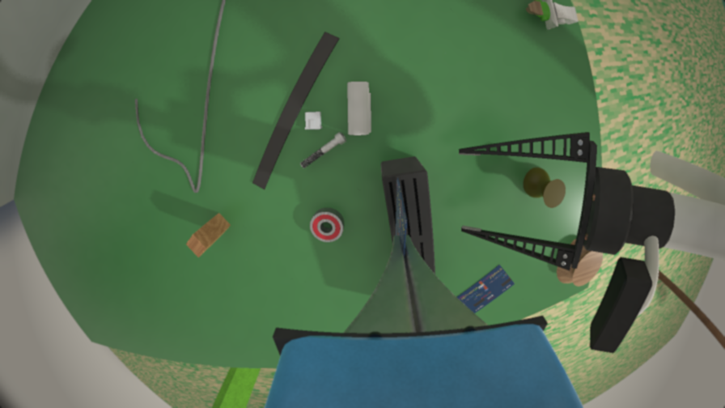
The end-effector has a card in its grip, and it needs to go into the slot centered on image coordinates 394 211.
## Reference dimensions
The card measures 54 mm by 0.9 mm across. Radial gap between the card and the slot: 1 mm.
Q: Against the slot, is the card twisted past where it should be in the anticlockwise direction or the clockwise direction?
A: clockwise

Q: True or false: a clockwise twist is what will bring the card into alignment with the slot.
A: False

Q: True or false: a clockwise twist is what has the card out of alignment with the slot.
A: True

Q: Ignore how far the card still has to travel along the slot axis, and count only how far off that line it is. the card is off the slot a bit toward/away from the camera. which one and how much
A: toward, 4.0 mm

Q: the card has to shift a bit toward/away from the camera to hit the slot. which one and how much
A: away, 4.0 mm

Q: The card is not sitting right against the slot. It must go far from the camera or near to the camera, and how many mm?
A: Far from the camera, by 4.0 mm.

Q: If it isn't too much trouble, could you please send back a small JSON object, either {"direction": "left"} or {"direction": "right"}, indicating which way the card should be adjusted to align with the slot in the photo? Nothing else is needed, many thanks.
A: {"direction": "left"}

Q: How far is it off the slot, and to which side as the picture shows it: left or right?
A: 2.4 mm to the right

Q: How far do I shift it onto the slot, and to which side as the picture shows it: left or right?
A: 2.4 mm to the left
